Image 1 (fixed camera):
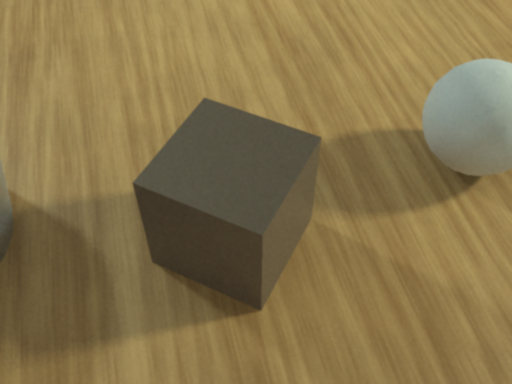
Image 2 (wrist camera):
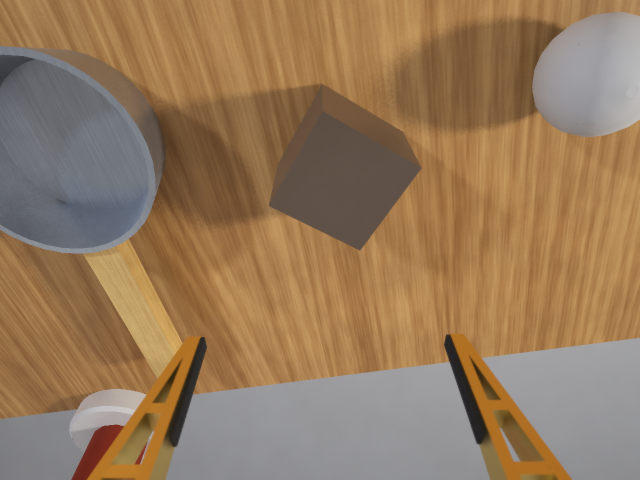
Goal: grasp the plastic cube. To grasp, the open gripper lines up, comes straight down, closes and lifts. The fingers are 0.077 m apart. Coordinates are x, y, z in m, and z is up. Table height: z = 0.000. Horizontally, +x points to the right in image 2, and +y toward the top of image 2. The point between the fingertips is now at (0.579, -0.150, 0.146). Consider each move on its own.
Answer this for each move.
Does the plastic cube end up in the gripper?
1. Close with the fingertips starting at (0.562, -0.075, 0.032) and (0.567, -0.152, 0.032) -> No
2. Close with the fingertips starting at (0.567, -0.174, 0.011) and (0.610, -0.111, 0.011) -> Yes
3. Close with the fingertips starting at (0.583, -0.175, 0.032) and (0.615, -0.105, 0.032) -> Yes
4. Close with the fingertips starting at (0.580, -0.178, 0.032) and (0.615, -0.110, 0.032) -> Yes
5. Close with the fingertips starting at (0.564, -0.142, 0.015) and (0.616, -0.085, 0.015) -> No
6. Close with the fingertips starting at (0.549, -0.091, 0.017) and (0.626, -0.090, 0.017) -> No
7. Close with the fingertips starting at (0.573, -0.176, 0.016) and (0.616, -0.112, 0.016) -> Yes
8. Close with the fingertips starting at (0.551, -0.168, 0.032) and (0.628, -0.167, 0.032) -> No
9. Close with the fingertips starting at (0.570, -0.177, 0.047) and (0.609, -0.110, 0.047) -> Yes
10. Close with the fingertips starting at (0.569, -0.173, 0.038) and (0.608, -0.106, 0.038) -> Yes
